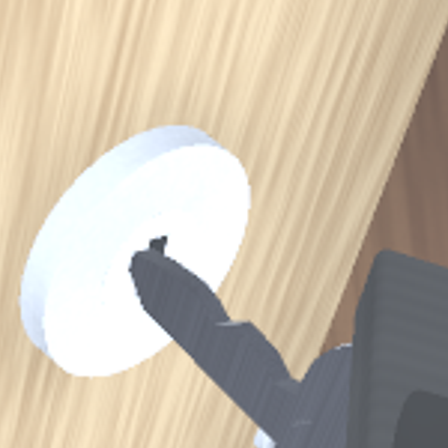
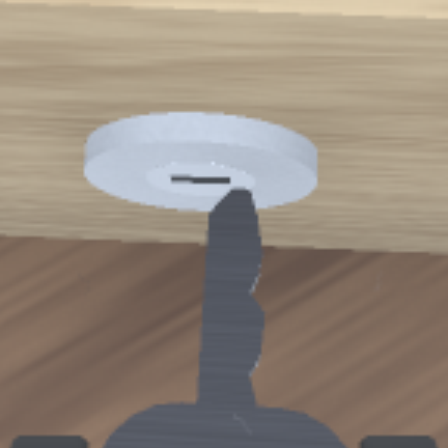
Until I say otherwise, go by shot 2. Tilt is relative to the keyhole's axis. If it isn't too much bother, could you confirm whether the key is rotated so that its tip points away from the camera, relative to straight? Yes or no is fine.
Yes
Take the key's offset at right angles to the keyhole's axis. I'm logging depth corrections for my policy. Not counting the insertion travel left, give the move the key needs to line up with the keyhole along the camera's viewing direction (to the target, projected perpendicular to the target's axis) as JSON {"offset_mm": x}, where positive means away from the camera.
{"offset_mm": 5.9}
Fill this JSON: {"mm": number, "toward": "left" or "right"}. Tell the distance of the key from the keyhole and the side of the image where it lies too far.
{"mm": 4.5, "toward": "right"}
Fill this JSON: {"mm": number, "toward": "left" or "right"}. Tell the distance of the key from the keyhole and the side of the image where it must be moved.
{"mm": 4.5, "toward": "left"}
